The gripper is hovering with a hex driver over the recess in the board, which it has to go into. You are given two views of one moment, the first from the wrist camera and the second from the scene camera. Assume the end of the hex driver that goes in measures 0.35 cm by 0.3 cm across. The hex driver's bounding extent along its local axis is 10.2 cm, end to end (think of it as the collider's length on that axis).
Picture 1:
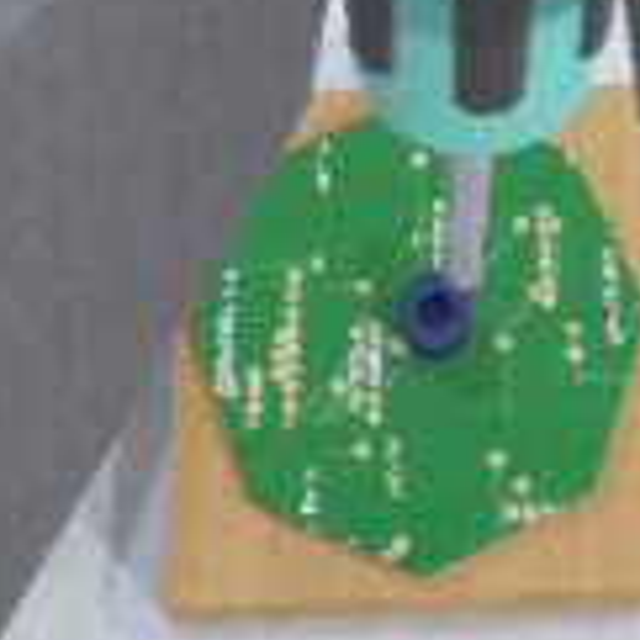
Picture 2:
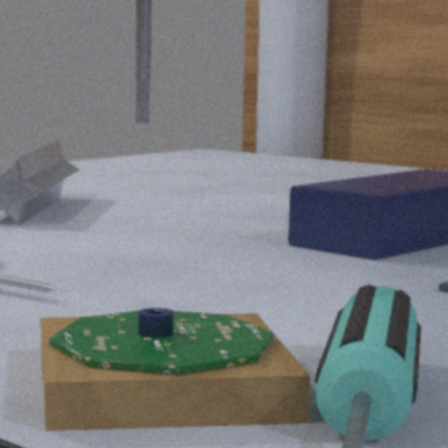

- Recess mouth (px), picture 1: [434, 308]
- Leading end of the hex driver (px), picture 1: [463, 273]
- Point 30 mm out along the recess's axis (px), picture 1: [435, 211]
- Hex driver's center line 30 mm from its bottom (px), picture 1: [470, 91]
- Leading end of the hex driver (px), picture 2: [142, 122]
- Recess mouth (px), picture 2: [155, 311]
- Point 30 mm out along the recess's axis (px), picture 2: [156, 180]
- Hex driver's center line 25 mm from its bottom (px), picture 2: [143, 8]
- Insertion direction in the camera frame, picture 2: [0.00, 0.97, 0.25]
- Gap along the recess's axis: 41.9 mm
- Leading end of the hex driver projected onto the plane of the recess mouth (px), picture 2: [141, 302]
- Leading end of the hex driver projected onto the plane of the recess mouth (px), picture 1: [457, 404]
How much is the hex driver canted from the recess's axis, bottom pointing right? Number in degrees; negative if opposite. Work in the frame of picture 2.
-0.4
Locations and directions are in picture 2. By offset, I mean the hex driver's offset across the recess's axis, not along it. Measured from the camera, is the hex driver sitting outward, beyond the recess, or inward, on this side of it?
Outward
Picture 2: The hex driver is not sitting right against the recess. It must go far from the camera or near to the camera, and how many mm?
Near to the camera, by 9.5 mm.
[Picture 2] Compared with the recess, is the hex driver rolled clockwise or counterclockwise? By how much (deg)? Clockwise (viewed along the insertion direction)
Can't tell exactly from this view: somewhere between 37.0° clockwise and 1.0° counterclockwise. A closer look or another angle would help.
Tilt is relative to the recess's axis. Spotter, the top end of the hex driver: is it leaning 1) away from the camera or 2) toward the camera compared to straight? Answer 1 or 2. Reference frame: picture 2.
2
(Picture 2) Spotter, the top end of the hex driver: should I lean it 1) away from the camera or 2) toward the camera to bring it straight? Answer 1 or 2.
1
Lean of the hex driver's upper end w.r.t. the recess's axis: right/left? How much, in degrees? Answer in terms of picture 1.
Right, 0.1°
